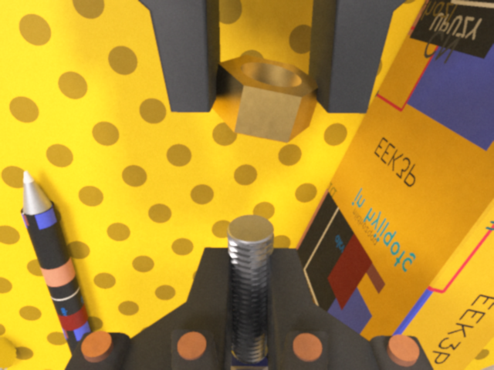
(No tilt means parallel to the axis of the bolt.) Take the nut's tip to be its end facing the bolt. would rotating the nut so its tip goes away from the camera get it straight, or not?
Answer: no
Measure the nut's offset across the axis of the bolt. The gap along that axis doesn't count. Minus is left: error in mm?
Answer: 1.6 mm
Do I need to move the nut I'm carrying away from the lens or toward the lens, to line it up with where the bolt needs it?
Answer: I need to move it toward the lens.
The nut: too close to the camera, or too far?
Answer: Too far
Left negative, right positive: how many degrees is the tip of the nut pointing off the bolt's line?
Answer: -12°
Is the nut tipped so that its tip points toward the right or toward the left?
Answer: Its tip points toward the left.
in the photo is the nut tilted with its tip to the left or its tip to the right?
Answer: left
